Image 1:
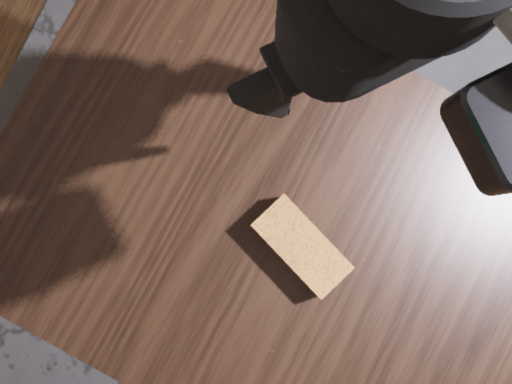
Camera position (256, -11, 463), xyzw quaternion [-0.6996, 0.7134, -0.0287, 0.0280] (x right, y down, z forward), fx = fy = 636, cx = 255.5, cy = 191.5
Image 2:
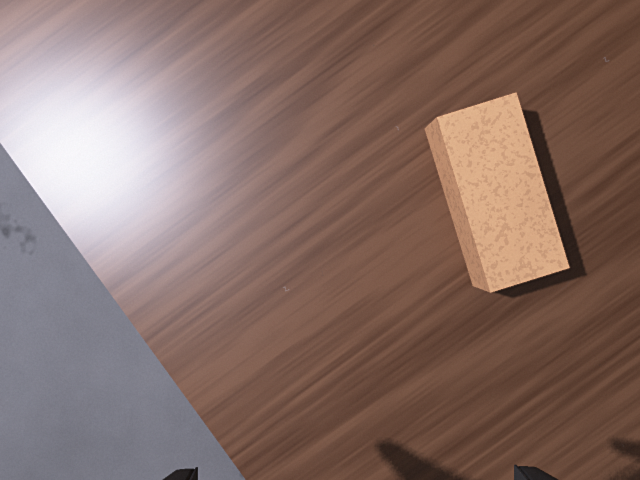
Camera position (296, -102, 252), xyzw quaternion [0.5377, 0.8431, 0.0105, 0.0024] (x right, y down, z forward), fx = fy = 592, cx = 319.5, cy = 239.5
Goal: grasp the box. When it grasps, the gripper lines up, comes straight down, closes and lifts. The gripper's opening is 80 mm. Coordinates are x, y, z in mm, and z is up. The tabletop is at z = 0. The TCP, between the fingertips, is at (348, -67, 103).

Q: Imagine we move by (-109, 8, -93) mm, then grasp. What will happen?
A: It's held firmly, and lifts cleanly.

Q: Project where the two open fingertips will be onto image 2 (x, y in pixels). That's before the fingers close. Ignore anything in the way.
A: (373, 145) and (568, 145)

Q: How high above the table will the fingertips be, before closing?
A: 10 mm

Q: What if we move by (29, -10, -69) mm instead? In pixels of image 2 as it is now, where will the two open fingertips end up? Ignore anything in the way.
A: (176, 456) and (392, 455)

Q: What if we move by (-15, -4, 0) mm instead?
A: (210, 413) and (526, 411)

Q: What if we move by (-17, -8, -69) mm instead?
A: (234, 347) and (451, 345)

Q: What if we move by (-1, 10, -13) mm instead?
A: (242, 465) and (533, 463)

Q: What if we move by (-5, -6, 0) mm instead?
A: (183, 447) and (500, 445)
